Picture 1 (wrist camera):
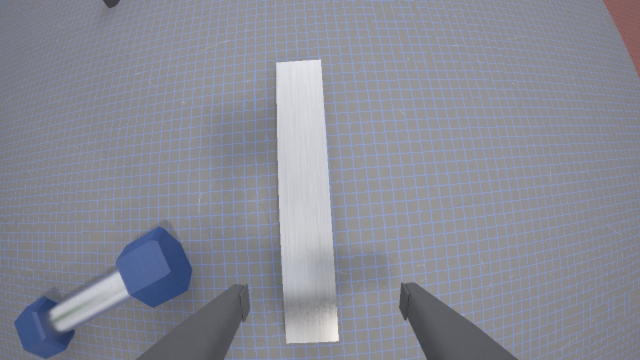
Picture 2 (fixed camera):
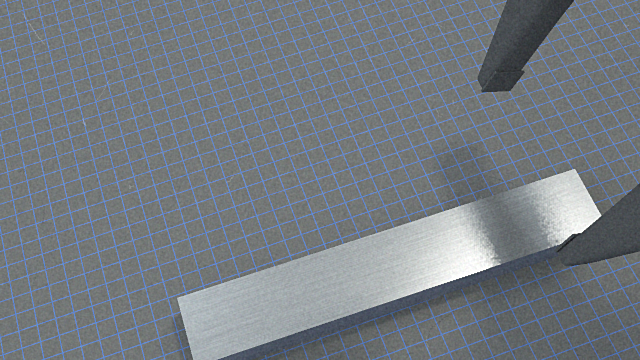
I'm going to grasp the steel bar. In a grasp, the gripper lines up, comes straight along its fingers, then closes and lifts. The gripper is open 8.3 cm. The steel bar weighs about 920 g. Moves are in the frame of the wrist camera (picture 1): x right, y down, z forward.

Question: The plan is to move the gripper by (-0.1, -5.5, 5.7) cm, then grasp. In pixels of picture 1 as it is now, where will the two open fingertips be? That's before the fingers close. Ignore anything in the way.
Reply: (262, 192) and (381, 191)

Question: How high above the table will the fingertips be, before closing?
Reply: 1.0 cm

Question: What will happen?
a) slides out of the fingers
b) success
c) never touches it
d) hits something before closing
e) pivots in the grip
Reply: b
